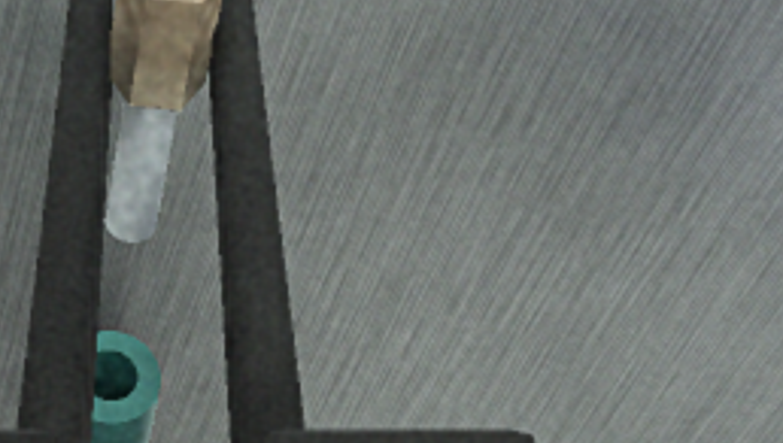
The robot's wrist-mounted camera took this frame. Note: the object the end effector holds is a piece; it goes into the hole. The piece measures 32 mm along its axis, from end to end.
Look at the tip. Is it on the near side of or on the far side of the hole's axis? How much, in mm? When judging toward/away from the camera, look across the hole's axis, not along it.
far side, 3 mm
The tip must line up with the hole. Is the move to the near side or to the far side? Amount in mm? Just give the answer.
near side, 3 mm
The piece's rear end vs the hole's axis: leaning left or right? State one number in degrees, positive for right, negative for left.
0
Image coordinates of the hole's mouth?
(110, 374)
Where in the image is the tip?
(130, 224)
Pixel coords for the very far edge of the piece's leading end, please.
(133, 205)
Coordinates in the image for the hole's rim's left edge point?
(82, 369)
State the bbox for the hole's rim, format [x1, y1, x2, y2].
[82, 350, 137, 400]
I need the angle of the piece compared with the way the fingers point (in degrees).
90°
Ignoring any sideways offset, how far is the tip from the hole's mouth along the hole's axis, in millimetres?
20 mm
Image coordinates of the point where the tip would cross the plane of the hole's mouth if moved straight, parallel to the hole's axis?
(108, 353)
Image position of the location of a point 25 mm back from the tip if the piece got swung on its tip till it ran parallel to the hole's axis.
(164, 28)
